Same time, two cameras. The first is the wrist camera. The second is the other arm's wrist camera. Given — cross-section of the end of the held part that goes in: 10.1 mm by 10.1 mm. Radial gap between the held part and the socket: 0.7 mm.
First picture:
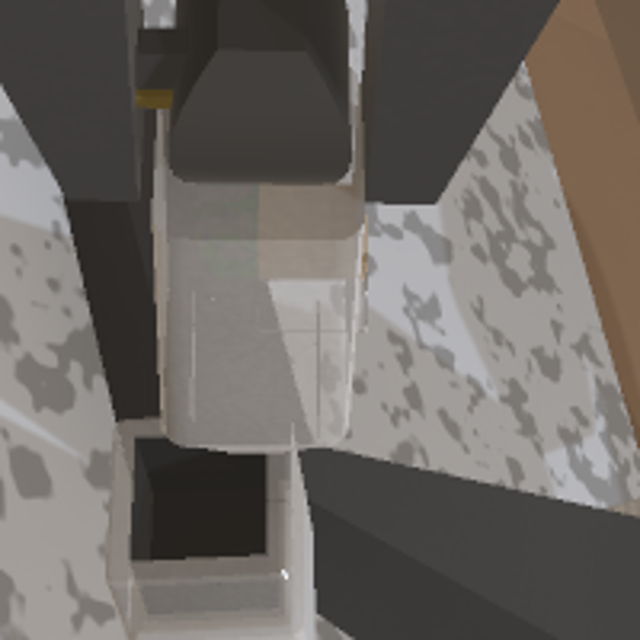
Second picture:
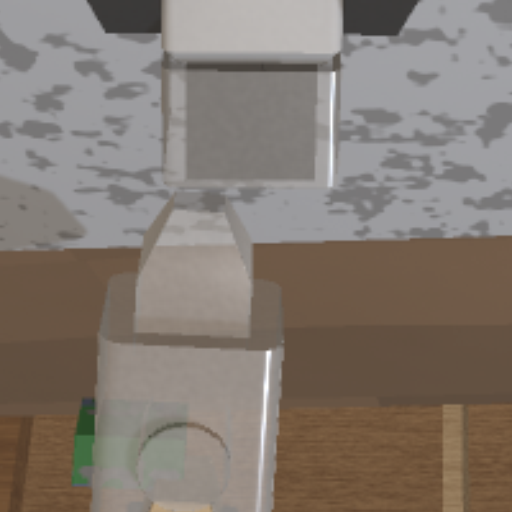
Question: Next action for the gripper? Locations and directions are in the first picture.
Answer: Tilt the held part's back end 7° left, pivoting on its tip. Shift the held part 5.8 mm left and 3.2 mm closer to the camera. Then slide it straight in.
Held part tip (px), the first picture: (254, 428)
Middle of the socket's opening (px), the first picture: (199, 494)
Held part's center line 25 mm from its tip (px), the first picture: (257, 251)
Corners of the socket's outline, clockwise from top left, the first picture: (135, 437), (267, 430), (267, 555), (129, 561)
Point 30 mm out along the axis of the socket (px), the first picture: (145, 304)
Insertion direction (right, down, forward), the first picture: [0.08, 0.63, 0.77]
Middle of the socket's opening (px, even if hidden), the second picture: (250, 151)
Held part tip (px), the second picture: (199, 201)
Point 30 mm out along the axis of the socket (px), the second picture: (247, 428)
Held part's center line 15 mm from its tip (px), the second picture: (190, 356)
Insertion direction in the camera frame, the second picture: [0.02, -0.95, -0.32]
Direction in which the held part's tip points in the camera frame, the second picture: [0.06, -0.98, -0.21]
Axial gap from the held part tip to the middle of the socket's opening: 2.6 mm
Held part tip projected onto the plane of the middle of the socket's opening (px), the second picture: (199, 175)
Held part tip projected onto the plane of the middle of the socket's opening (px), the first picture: (257, 443)
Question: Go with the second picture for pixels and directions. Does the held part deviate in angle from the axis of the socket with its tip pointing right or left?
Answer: Right
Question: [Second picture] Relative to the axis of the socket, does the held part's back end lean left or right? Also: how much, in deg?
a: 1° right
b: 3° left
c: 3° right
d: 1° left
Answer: b
